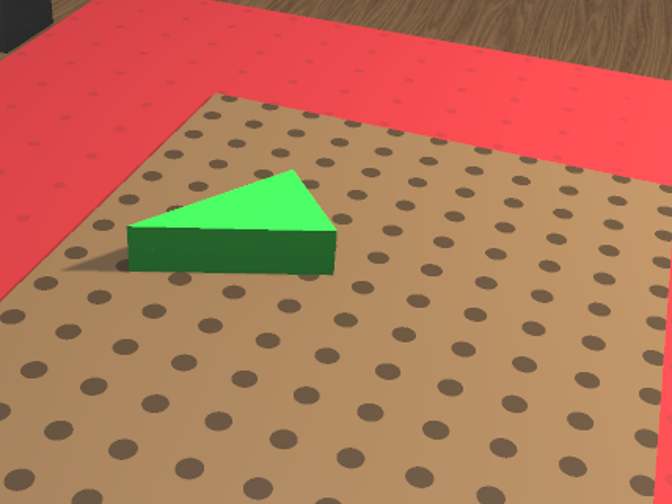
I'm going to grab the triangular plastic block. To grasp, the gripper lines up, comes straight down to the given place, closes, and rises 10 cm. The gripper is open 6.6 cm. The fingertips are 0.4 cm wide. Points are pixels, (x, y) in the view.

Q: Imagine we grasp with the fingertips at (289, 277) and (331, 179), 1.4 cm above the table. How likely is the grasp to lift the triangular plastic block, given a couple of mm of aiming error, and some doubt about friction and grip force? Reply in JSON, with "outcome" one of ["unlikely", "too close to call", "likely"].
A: {"outcome": "too close to call"}
